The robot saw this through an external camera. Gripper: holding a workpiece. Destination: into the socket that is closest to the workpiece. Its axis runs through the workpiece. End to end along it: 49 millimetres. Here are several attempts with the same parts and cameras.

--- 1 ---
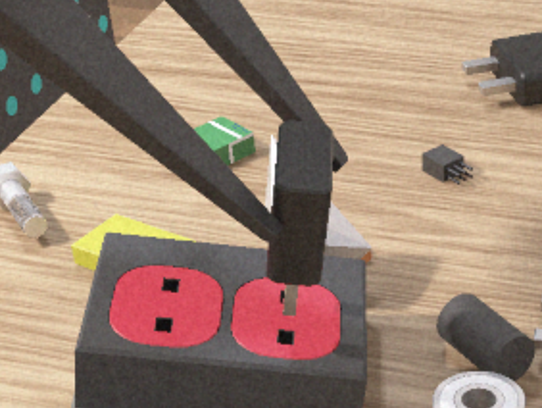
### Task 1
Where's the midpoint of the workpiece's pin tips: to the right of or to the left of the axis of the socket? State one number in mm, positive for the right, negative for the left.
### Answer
0.1

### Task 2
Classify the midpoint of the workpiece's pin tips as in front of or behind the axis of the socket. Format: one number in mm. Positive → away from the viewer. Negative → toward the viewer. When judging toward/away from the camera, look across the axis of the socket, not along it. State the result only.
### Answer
-0.1

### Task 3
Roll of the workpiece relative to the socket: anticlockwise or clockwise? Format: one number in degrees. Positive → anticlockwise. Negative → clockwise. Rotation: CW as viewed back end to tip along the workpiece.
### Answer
0.0

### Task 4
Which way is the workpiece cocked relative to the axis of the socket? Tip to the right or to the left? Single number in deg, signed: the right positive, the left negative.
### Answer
0.6
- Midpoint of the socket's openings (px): (287, 316)
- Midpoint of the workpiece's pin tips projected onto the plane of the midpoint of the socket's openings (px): (287, 317)

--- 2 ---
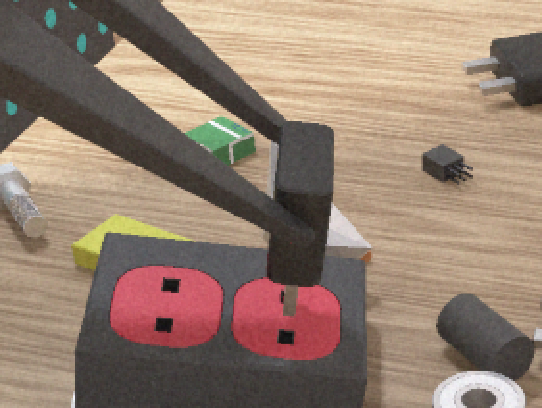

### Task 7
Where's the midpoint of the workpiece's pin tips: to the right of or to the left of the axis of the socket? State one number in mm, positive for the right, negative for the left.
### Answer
0.0

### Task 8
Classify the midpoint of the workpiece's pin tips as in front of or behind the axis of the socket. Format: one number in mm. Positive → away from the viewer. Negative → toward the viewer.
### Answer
0.0

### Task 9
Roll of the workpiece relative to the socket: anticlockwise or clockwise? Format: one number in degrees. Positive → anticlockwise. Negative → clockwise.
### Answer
0.0

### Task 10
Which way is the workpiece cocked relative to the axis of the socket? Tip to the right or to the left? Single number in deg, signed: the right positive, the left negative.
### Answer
0.0
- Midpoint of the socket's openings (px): (287, 316)
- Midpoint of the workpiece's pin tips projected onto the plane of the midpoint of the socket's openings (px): (287, 316)

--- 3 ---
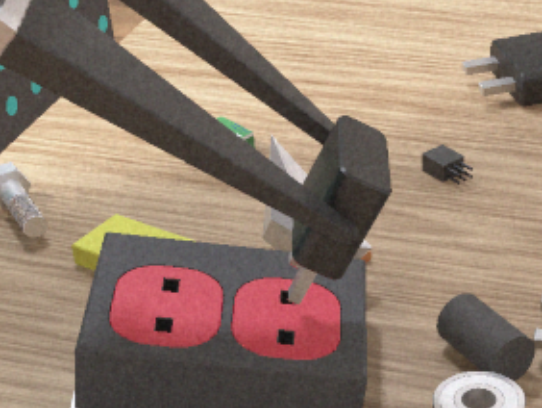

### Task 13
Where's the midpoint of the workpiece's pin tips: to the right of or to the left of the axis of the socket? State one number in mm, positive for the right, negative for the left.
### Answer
0.7

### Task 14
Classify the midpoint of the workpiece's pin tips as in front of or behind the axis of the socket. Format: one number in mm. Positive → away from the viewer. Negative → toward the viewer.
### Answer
-2.9

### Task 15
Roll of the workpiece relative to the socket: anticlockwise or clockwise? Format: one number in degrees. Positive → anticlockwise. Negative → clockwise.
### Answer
0.0

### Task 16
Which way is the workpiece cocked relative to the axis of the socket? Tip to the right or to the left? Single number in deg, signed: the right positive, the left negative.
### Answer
-19.8
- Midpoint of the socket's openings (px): (287, 316)
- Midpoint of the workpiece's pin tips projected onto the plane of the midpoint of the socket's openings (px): (288, 322)

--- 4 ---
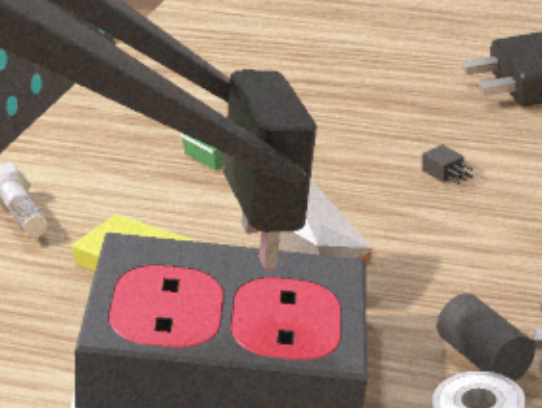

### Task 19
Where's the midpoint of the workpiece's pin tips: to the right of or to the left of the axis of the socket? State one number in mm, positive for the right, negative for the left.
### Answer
-11.5

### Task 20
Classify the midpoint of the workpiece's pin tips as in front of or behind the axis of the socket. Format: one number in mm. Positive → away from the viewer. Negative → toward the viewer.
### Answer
-0.2

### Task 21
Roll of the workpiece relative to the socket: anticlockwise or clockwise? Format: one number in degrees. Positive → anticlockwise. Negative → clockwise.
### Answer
17.2
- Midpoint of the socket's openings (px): (287, 316)
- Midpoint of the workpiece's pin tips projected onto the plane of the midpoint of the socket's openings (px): (251, 313)

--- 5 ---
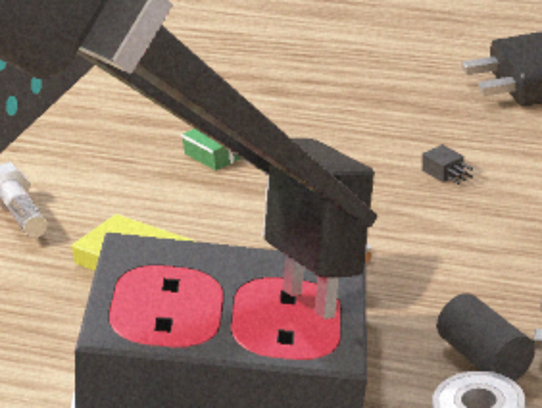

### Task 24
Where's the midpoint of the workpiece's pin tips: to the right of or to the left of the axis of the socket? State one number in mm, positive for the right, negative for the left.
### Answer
6.2

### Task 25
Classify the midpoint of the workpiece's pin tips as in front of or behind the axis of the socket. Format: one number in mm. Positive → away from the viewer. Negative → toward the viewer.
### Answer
1.0

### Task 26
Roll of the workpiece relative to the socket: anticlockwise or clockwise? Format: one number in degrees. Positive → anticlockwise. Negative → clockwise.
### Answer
28.3

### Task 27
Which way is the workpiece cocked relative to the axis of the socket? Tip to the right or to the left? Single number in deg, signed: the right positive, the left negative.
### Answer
1.8
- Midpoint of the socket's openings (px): (287, 316)
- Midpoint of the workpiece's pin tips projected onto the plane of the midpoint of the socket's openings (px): (306, 317)

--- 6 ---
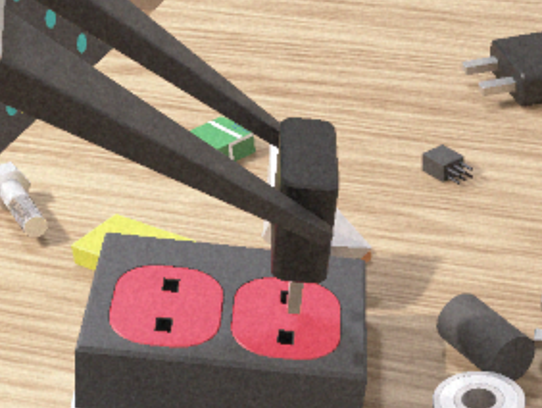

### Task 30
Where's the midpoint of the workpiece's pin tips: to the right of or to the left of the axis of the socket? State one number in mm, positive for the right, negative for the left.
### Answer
0.8

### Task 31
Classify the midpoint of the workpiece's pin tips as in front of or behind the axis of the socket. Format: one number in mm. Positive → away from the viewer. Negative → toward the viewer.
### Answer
-3.2

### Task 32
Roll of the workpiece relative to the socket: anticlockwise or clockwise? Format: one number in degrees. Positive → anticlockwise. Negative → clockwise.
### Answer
2.4
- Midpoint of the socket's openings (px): (287, 316)
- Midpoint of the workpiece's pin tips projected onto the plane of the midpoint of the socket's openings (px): (288, 323)
